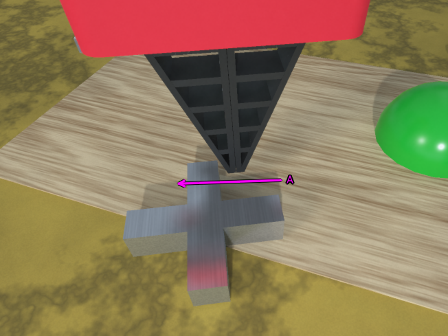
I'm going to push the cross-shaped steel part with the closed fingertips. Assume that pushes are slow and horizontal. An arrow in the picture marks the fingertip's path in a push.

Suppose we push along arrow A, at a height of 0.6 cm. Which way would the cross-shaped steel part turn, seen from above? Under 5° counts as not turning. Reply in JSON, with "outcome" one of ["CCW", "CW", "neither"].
{"outcome": "CCW"}
